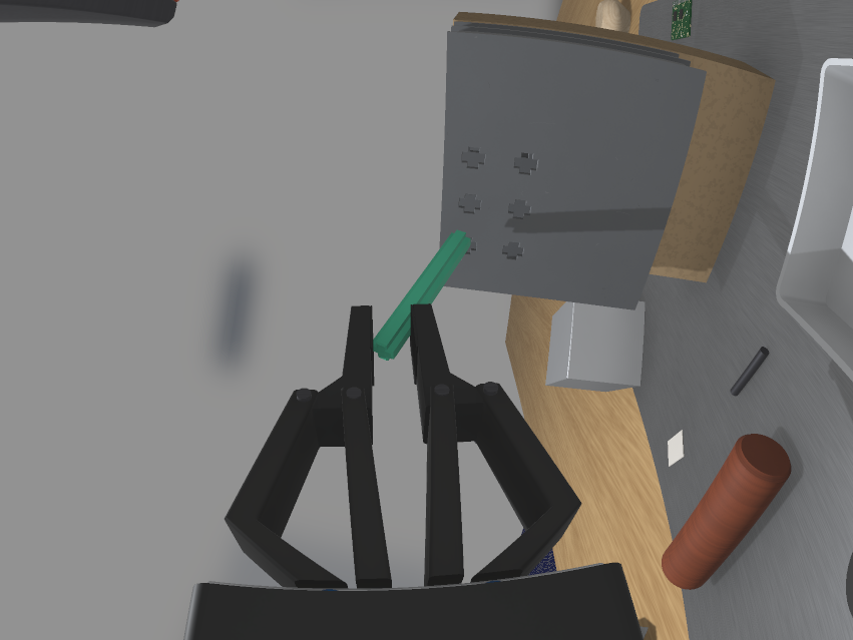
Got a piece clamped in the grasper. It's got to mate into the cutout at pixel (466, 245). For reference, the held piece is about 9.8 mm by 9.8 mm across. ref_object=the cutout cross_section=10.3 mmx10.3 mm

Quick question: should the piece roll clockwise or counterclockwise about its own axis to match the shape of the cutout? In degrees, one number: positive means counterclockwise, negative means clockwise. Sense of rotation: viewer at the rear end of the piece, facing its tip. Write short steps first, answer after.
Across its tip, its midline runs from (453, 235) to (469, 241)
Matched to the cutout, that would run from (453, 235) to (469, 241)
So it's rolled about 0°
So: 0
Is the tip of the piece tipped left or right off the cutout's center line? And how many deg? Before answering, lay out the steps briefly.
Tip at (461, 238)
50 mm back along its center line: (412, 308)
If it were straight, that would be at (450, 307)
The difference has a component of 38.3 px left
At about 2.5 px/mm, that's 38.3 / 2.5 = 15.3 mm
Its rear end leans asin(15.3 / 50) = 18° that way, so its tip points right
So: Right, 18°
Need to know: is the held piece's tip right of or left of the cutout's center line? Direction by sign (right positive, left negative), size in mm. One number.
-2.8
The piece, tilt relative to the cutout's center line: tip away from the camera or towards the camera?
Towards
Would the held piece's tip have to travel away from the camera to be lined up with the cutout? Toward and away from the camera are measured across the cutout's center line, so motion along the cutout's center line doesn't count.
Yes
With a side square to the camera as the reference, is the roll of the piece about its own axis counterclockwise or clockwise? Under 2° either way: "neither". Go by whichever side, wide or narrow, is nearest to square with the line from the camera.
Counterclockwise
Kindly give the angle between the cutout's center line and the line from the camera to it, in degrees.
34°
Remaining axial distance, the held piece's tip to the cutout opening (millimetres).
9.4 mm
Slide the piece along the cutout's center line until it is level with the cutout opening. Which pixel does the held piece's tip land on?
(463, 228)
